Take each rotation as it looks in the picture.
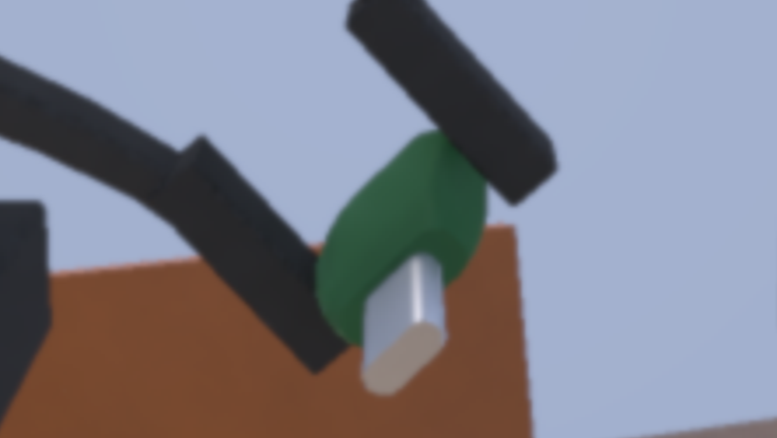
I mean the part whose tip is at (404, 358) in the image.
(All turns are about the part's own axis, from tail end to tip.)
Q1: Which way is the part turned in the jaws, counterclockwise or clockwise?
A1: counterclockwise

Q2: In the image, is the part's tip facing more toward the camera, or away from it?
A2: toward
